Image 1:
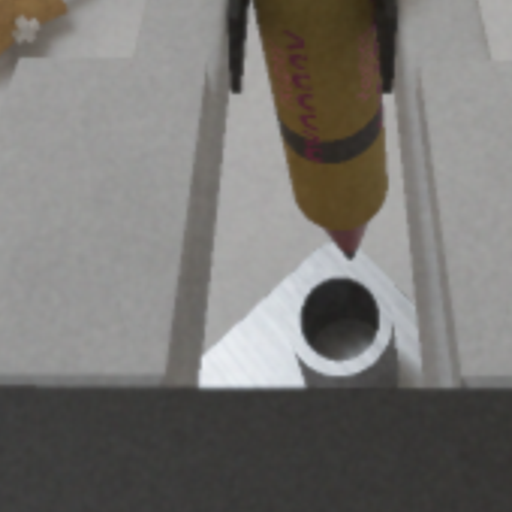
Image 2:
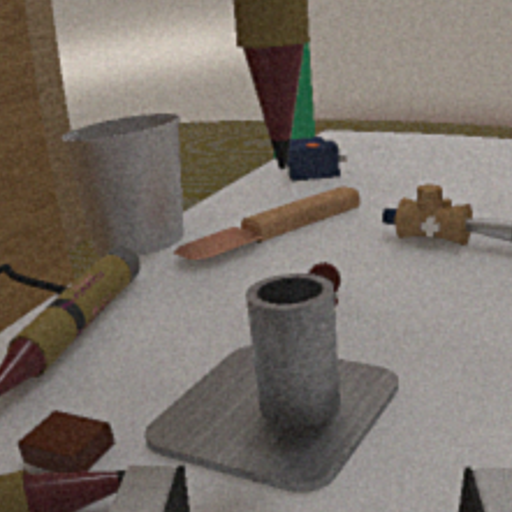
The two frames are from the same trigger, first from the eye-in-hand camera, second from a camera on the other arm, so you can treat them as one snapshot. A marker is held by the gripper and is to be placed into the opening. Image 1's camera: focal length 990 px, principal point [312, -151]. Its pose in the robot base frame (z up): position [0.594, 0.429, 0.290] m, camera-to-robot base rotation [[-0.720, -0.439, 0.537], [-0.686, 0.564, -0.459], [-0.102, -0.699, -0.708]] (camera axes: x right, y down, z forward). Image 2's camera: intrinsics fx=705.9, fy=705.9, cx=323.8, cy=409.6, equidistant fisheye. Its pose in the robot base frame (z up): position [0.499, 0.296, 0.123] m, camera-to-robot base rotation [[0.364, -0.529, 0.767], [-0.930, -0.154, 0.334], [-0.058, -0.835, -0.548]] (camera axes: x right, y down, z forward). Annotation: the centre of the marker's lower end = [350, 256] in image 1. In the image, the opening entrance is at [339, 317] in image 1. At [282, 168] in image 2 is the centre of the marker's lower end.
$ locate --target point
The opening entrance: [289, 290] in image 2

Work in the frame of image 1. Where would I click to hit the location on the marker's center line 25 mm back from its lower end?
[343, 203]

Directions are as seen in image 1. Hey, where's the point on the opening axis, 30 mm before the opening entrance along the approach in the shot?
[328, 267]

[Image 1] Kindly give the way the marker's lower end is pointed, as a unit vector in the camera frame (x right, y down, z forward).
[0.08, 0.70, 0.71]

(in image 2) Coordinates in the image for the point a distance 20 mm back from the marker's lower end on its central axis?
[277, 94]

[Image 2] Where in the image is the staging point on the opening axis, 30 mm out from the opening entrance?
[281, 190]

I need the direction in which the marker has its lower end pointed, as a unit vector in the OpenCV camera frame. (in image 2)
[0.05, 0.83, 0.56]

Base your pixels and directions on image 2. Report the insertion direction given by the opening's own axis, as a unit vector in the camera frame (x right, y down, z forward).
[0.06, 0.83, 0.55]

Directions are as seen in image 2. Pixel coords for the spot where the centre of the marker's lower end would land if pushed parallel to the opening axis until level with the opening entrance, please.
[293, 297]

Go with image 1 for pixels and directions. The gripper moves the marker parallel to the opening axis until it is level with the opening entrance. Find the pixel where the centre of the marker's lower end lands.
[361, 320]

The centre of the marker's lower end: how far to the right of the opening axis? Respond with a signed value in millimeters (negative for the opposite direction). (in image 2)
1

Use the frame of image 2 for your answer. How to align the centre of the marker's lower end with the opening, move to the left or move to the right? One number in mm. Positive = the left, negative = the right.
1

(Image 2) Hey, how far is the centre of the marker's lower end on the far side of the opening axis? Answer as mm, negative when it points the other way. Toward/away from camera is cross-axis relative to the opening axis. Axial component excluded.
-5

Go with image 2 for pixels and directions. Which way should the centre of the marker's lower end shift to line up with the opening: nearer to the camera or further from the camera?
Further

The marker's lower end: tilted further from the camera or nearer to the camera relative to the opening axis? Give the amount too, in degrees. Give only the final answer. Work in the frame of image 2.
1 degree further

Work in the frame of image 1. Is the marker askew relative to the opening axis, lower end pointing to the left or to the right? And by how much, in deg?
1 degree left
